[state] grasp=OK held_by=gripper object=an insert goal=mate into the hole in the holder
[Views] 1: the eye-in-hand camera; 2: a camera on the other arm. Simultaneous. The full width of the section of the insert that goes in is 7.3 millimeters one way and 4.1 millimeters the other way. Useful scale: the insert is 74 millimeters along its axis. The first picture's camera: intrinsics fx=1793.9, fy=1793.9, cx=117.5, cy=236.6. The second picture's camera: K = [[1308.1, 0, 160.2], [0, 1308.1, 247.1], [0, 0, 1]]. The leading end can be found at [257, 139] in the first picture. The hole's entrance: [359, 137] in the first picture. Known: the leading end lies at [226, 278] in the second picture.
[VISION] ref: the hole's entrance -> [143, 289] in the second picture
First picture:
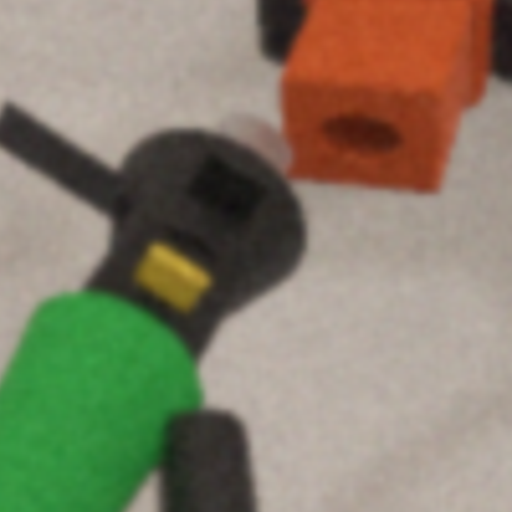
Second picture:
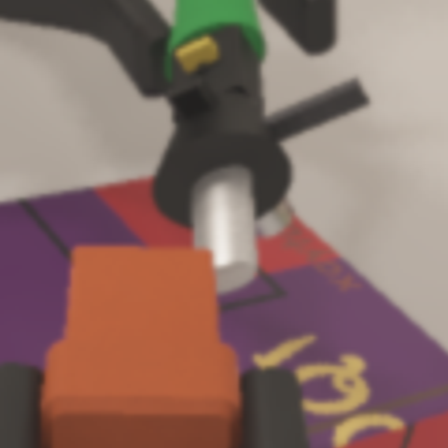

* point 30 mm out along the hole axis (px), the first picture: [282, 344]
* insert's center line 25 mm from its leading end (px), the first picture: [178, 264]
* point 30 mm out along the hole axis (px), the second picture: [145, 147]
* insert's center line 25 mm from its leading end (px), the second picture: [219, 133]
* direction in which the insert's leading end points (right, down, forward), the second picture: [0.00, 0.68, -0.73]
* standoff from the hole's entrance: 2.1 mm
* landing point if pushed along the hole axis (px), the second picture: [226, 289]
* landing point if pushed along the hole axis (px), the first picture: [263, 127]

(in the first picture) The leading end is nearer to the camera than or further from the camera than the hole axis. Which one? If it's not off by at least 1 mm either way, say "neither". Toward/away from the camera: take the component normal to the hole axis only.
further

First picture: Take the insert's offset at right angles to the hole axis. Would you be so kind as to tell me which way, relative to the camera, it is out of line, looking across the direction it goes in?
Away from the camera

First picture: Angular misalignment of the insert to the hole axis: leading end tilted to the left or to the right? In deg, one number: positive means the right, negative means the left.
3

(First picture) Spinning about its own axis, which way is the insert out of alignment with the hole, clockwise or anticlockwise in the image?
It's out clockwise.

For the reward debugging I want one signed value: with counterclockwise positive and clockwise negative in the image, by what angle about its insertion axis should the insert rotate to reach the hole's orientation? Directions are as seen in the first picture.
30°

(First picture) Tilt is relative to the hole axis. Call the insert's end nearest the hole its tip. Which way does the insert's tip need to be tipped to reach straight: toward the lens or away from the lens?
Toward the lens, by 8°.

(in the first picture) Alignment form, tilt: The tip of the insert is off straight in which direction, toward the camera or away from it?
The tip is off straight by 8° away from the camera.

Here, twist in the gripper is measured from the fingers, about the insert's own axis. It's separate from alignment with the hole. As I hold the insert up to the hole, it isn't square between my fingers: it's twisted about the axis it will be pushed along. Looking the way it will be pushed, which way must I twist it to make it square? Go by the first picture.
Counterclockwise

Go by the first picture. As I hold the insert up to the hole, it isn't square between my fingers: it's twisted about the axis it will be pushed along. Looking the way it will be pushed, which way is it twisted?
Clockwise

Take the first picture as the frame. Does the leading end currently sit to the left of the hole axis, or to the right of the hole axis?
left

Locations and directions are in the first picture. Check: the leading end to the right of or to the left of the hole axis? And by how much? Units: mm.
8.3 mm left
